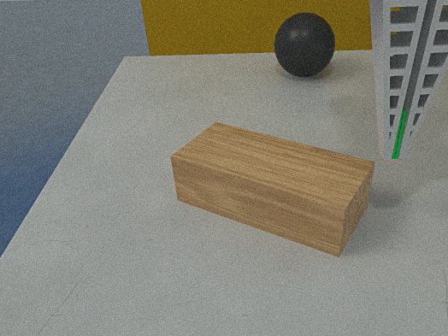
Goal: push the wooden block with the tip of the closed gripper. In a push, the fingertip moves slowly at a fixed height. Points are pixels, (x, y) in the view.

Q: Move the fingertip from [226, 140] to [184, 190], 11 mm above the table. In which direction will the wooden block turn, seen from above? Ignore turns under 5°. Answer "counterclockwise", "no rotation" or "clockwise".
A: counterclockwise
